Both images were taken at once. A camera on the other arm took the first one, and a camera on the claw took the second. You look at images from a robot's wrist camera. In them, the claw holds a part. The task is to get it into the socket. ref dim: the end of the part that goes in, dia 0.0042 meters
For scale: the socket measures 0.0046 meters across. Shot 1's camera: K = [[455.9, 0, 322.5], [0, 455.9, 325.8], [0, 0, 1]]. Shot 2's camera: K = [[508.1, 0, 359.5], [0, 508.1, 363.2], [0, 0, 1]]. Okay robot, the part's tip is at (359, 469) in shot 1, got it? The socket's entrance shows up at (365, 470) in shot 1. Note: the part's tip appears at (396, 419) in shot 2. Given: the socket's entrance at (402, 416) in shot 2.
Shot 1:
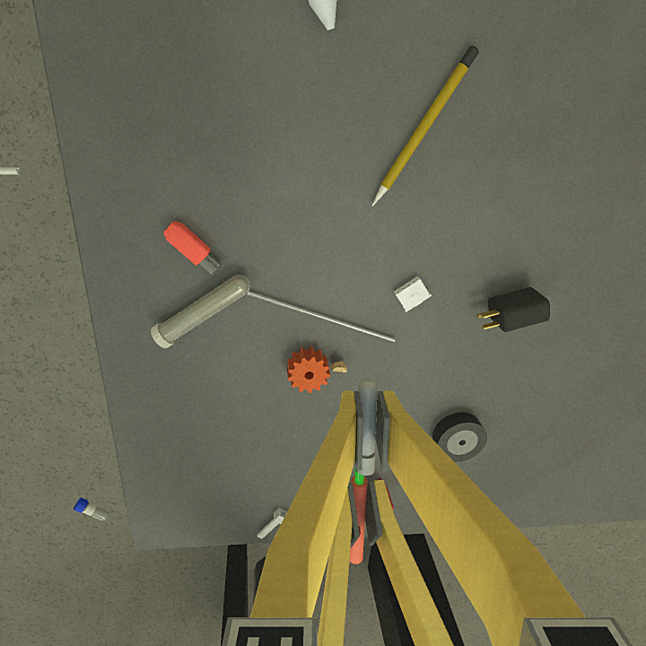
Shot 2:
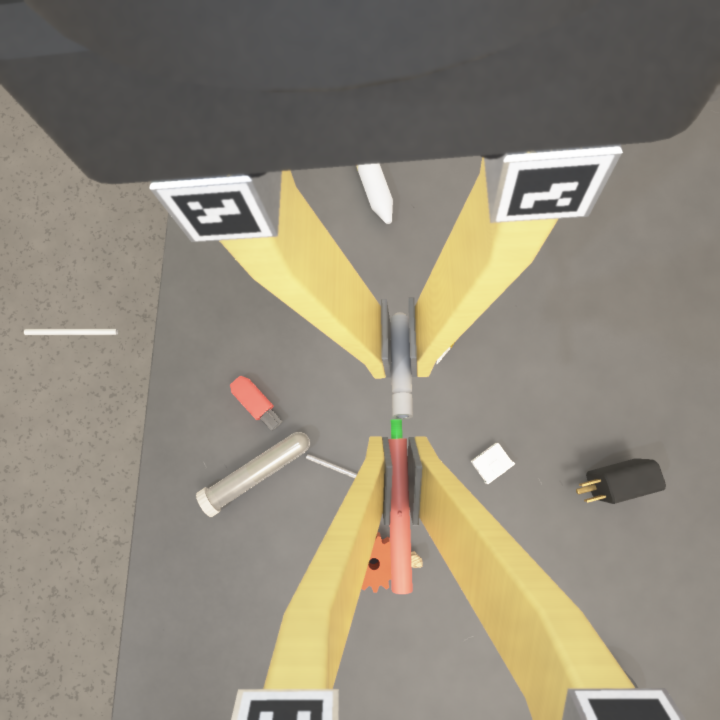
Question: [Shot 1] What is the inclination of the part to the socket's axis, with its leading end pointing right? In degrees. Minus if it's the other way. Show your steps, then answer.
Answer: Leading end at (359, 469)
50 mm back along its center line: (356, 543)
If it were straight, that would be at (357, 564)
The difference has a component of 2.3 px left
At about 2.1 px/mm, that's 2.3 / 2.1 = 1.1 mm
Its rear end leans asin(1.1 / 50) = 1° that way, so its leading end points right
Answer: 1
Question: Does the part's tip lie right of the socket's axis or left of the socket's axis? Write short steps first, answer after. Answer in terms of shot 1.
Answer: Leading end at (359, 469), socket at (365, 470)
Gap along the axis ≈ 0.6 mm
Pushed straight in, it lands at (359, 468)
Its miss has a component of 6.0 px left
Scale that way ≈ 2.3 px/mm
Offset = 6.0 / 2.3 = 2.6 mm
Answer: Left
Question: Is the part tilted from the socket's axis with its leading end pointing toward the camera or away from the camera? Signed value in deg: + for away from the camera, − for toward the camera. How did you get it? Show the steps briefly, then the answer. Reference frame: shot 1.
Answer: Leading end at (359, 469)
50 mm back along its center line: (356, 543)
If it were straight, that would be at (357, 564)
The difference has a component of 18.1 px away from the camera
At about 1.55 px/mm, that's 18.1 / 1.55 = 11.7 mm
Its rear end leans asin(11.7 / 50) = 14° that way, so its leading end points toward the camera
Answer: -14
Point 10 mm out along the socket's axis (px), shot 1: (365, 490)
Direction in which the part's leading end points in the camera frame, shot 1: [0.00, -0.88, -0.48]
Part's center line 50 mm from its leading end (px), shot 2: (401, 559)
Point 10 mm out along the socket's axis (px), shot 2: (403, 443)
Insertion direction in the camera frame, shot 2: [0.00, -0.93, 0.36]
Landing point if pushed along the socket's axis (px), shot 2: (396, 417)
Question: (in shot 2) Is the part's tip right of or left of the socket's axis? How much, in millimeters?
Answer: Left, 2.4 mm
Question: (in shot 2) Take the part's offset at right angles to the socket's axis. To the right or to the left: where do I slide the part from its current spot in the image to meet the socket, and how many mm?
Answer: To the right, 2.4 mm
